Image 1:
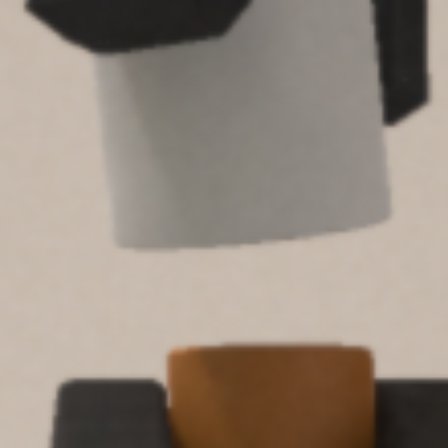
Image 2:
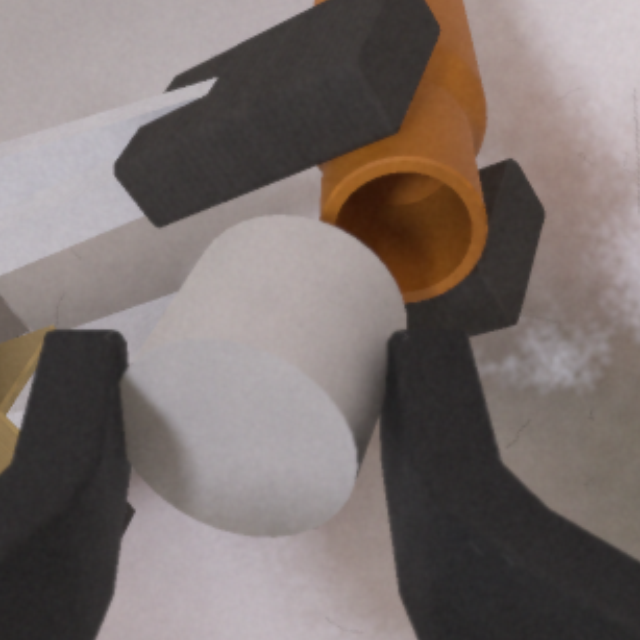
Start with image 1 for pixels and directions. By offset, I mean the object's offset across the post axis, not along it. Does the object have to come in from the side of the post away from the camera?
No
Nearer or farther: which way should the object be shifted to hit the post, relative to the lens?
Farther
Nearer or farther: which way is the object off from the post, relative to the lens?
Nearer
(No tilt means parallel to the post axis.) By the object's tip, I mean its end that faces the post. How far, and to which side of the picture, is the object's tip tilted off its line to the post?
5.1° to the right
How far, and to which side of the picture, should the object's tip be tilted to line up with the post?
5.1° to the left
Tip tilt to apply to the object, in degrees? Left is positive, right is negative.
+5.1°
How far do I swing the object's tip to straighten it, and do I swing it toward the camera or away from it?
12.6°, toward the camera
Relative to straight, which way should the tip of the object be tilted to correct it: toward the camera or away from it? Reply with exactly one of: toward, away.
toward
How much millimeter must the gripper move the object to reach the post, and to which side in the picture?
1.2 mm to the right
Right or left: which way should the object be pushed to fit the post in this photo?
It should be pushed to the right.
